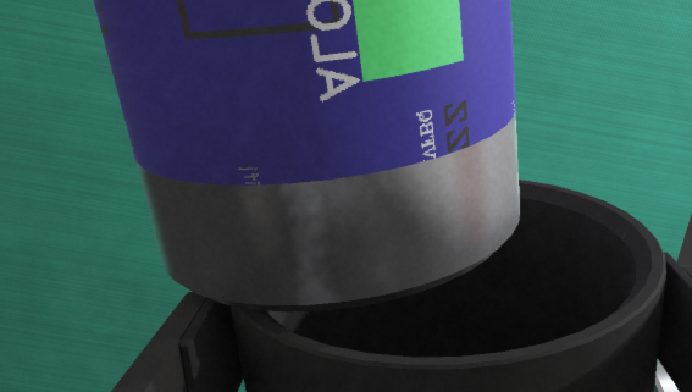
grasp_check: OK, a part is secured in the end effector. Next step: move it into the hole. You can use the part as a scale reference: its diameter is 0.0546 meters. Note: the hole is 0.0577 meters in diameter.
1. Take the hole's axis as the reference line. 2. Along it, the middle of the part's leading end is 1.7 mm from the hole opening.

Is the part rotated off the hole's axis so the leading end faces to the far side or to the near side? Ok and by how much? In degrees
1 degree to the near side
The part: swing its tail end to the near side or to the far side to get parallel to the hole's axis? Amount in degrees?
1 degree to the near side
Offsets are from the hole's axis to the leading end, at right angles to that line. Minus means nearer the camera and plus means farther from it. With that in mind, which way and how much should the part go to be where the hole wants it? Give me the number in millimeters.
-4.2 mm
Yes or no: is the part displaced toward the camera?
No
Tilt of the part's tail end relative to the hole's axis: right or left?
Left
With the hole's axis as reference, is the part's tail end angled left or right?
Left
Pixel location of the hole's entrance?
(444, 248)
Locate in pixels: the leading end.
(345, 234)
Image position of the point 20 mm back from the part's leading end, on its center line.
(326, 107)
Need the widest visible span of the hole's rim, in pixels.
382
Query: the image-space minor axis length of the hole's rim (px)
163
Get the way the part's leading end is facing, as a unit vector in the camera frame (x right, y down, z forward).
[0.09, 0.90, 0.44]
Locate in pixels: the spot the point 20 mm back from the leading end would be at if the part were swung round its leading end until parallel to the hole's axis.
(332, 107)
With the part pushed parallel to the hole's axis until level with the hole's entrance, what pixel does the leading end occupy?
(346, 243)
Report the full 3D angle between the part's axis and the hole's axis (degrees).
3
